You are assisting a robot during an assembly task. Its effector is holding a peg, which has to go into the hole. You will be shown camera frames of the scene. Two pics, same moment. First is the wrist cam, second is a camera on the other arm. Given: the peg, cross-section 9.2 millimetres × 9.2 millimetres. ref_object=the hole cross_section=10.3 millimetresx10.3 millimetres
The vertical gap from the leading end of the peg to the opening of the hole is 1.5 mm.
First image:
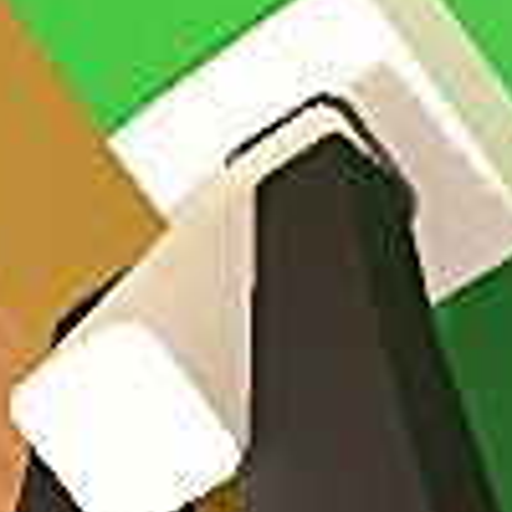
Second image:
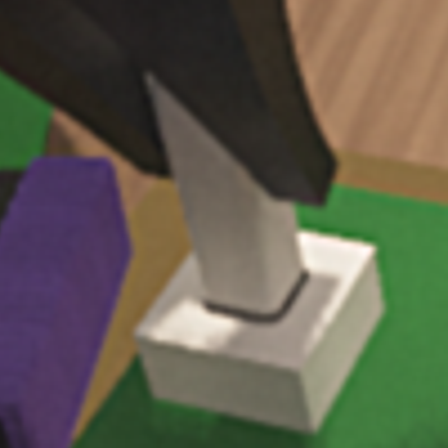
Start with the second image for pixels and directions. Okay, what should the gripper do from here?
It's lined up and straight, so push it straight in.

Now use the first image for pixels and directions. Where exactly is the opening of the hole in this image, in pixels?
(319, 187)

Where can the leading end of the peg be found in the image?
(315, 193)

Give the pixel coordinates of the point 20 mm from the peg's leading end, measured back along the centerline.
(213, 319)

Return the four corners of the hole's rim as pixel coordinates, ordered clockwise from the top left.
(211, 163), (333, 79), (430, 211), (307, 290)

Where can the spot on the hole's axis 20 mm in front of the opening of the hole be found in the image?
(218, 311)

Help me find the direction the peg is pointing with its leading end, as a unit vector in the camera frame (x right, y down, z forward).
[0.30, -0.35, 0.89]

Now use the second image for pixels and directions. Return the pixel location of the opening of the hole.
(256, 289)

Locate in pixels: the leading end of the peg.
(255, 280)

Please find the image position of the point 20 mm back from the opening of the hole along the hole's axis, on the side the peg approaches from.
(223, 152)

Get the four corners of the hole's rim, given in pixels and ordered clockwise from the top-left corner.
(235, 251), (315, 267), (277, 329), (195, 311)

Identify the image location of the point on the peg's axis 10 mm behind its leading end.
(240, 213)

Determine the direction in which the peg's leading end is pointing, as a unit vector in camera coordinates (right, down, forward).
[0.04, 0.73, 0.69]

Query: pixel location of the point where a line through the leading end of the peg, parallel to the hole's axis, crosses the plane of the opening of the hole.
(258, 289)

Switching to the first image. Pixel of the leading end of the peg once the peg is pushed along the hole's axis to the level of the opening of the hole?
(322, 185)

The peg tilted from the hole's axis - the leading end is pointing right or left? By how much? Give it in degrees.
0°
